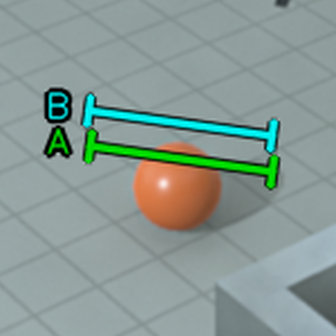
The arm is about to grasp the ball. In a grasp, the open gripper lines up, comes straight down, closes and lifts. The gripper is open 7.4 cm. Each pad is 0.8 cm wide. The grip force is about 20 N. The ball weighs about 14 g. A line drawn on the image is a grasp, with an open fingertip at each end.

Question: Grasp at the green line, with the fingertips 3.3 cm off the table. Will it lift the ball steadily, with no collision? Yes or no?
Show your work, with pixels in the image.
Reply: Open fingertips: [90, 146] and [272, 171]
Way in: clear.
The fingers overlap it by 0.2 cm from their tips.
They meet a corner or a slope.
That's too steep for friction to hold.
Answer: No
